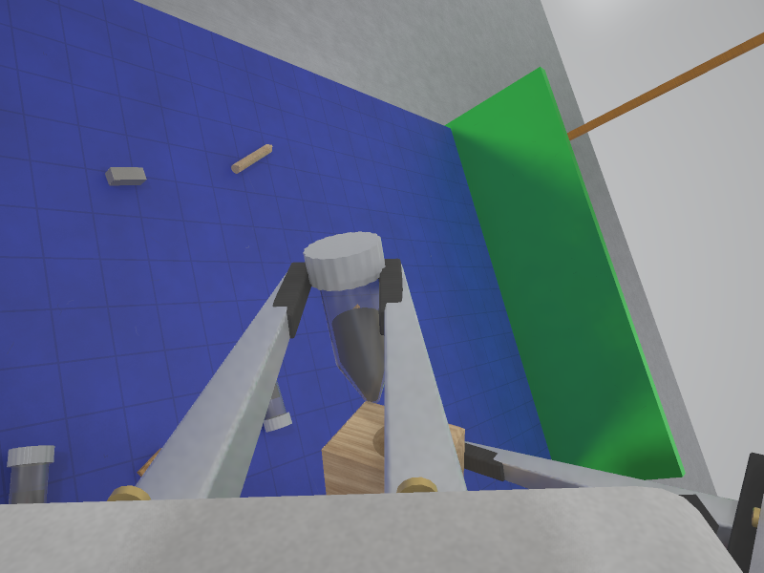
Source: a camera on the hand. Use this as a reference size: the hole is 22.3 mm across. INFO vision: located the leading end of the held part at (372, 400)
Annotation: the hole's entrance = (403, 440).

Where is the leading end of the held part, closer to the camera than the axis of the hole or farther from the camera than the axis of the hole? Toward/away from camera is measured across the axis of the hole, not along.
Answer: Farther

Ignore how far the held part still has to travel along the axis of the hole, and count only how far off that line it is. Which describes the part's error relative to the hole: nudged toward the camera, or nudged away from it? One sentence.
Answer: It's nudged away from the camera.

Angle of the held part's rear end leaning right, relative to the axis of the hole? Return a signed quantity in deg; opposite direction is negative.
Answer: -7

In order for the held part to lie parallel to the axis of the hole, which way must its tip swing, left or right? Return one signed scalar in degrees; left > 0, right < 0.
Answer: 7

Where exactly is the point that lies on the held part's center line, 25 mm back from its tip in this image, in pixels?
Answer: (360, 339)

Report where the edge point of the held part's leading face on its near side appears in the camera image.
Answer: (372, 404)

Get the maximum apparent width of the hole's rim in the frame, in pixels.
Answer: 61

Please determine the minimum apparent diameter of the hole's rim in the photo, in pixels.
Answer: 40

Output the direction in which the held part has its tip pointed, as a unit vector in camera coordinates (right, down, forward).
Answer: [0.16, 0.91, 0.38]

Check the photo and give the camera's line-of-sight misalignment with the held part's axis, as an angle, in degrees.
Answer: 56

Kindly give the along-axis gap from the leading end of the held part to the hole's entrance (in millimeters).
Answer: 16.0

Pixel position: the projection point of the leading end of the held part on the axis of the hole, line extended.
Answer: (402, 404)

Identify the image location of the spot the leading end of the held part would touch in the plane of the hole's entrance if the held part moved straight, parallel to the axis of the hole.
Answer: (374, 436)
